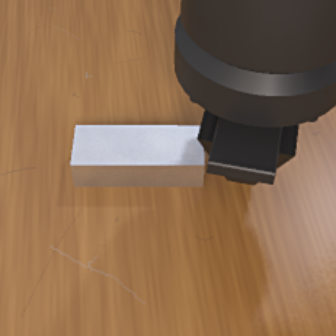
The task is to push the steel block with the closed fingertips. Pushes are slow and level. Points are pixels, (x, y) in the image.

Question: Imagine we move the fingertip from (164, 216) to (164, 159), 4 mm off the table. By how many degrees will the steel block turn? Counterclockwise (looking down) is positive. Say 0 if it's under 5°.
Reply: 44

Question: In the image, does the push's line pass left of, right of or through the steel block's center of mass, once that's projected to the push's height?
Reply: Right of it

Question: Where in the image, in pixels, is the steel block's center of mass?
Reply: (138, 155)
